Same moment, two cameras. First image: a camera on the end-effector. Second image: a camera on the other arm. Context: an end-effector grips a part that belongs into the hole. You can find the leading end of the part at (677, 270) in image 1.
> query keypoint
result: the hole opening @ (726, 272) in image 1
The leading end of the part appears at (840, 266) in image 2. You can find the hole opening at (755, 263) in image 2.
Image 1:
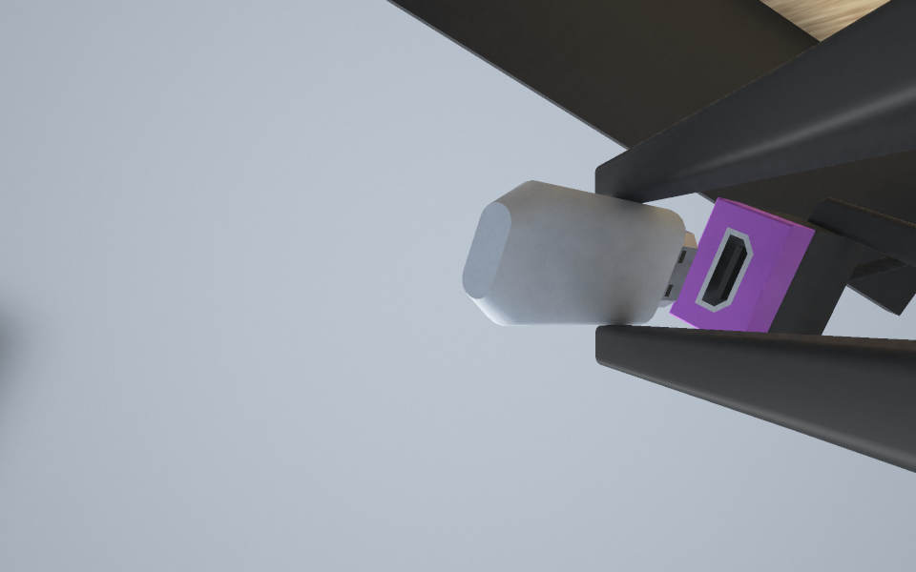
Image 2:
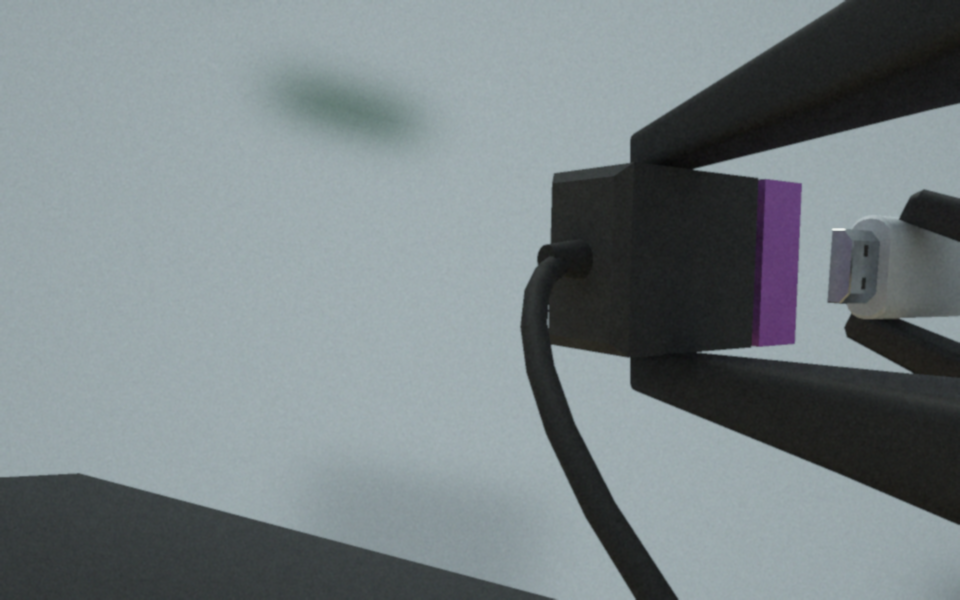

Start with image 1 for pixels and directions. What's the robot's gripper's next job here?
Move the part 0.5 mm up in the image and 2.4 mm farther from the camera. Then slide it straight in.
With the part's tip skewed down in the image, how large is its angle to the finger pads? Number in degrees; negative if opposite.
1
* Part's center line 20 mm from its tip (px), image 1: (612, 263)
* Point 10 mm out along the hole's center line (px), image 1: (700, 269)
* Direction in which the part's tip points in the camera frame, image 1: [0.72, 0.04, 0.69]
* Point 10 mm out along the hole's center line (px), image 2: (790, 264)
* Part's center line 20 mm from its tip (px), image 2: (898, 268)
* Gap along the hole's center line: 22.0 mm
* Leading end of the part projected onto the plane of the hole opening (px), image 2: (767, 264)
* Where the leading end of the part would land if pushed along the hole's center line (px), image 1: (737, 276)
